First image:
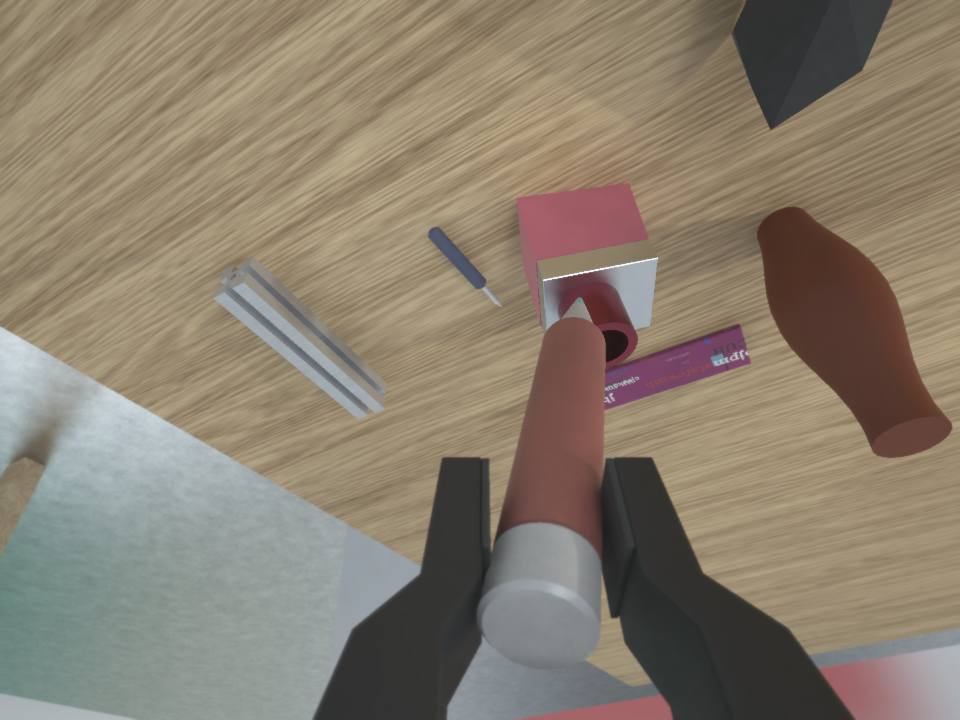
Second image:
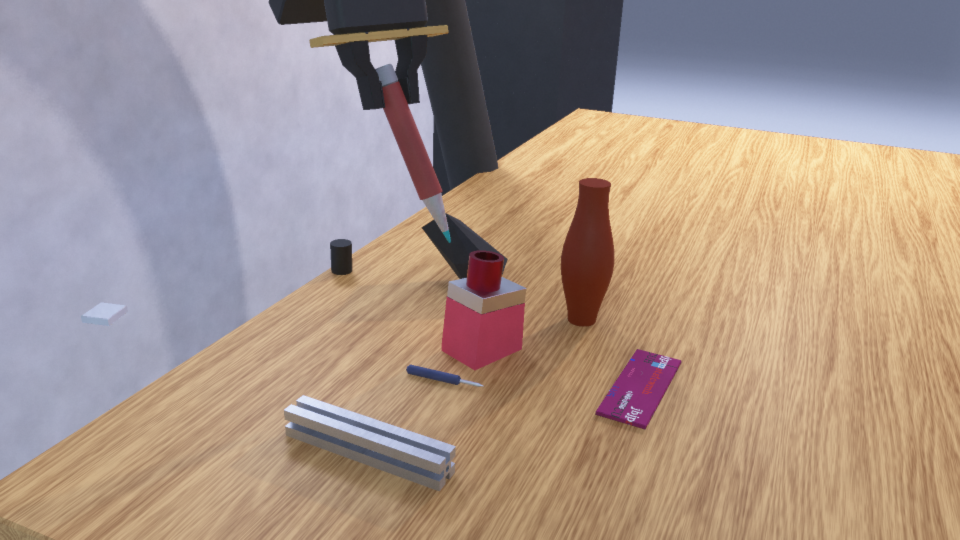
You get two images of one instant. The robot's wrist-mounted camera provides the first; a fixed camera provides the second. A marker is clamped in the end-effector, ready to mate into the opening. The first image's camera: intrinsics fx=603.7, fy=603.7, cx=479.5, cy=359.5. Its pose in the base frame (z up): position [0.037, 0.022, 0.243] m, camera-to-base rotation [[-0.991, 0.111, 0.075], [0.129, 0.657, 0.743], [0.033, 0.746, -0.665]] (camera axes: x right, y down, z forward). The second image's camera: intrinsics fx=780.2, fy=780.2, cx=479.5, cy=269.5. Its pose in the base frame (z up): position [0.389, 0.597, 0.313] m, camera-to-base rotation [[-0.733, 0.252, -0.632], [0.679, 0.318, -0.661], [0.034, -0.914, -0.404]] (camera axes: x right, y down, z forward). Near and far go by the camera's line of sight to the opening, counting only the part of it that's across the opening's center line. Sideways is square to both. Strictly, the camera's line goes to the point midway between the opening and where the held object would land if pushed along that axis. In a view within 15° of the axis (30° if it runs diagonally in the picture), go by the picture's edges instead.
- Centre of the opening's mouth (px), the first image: (604, 347)
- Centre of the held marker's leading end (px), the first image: (579, 299)
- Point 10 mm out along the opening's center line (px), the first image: (611, 365)
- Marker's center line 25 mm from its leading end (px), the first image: (576, 327)
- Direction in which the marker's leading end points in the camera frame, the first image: [0.19, -0.44, 0.88]
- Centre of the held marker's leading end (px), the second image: (450, 242)
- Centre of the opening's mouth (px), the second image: (486, 256)
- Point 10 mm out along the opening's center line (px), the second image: (488, 243)
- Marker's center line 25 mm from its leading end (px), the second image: (438, 212)
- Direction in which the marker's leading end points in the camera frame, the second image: [0.36, 0.91, 0.21]
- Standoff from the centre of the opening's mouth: 3.0 mm
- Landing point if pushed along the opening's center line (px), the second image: (449, 246)
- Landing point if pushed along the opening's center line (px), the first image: (577, 294)
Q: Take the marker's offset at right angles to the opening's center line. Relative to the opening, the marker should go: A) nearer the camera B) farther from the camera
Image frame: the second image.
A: A
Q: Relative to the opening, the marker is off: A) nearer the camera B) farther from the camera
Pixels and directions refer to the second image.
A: B
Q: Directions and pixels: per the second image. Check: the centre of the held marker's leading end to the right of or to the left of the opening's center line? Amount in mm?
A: 29.4 mm left
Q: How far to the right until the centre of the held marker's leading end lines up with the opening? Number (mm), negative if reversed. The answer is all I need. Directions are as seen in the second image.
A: +29.4
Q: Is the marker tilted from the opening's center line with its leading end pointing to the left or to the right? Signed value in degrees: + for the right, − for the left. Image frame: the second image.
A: +28
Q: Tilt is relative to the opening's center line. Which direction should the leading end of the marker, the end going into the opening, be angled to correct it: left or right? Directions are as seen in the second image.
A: left
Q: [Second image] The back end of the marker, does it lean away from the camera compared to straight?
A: Yes
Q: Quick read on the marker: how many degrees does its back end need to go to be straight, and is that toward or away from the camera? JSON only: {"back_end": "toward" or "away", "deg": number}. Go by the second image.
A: {"back_end": "toward", "deg": 6}
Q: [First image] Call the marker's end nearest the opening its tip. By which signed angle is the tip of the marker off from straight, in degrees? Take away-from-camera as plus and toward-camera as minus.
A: +27°
